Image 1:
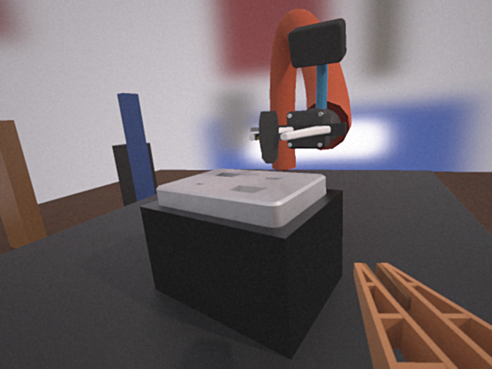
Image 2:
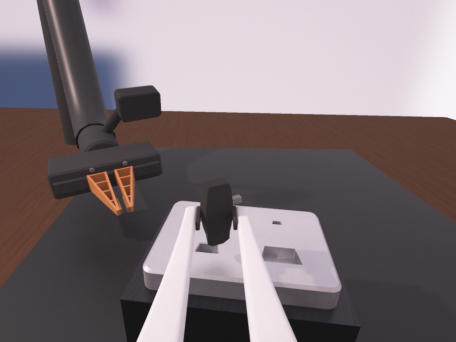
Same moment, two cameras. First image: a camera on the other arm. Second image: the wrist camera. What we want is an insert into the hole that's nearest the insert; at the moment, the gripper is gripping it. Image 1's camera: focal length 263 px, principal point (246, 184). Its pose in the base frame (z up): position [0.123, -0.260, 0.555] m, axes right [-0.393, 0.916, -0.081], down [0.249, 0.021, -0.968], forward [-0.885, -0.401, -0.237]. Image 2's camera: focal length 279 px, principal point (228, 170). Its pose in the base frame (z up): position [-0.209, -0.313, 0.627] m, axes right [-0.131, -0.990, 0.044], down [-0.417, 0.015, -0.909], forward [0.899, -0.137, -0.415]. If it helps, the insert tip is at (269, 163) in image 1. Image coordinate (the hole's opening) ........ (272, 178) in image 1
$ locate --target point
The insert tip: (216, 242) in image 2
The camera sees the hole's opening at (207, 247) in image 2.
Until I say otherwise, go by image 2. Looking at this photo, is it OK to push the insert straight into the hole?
No. Turn the insert 29 degrees clockwise, as seen from its tail end. Move the insert 5 mm to the left and 8 mm away from the viewer. Then guide it straight in.
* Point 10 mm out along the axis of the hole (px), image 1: (271, 165)
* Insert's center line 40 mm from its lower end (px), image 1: (268, 112)
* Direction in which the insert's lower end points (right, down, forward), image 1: [0.05, 0.97, 0.23]
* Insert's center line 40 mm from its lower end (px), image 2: (216, 183)
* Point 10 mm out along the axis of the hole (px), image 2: (208, 234)
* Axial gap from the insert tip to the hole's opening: 10 mm
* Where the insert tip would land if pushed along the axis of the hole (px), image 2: (216, 256)
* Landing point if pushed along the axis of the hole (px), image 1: (270, 175)
